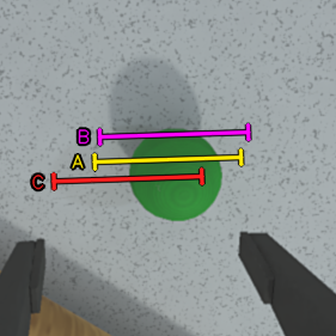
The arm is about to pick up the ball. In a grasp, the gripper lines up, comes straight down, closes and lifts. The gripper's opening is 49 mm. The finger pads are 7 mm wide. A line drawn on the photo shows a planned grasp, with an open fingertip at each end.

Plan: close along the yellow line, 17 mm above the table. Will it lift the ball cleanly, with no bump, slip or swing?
Yes
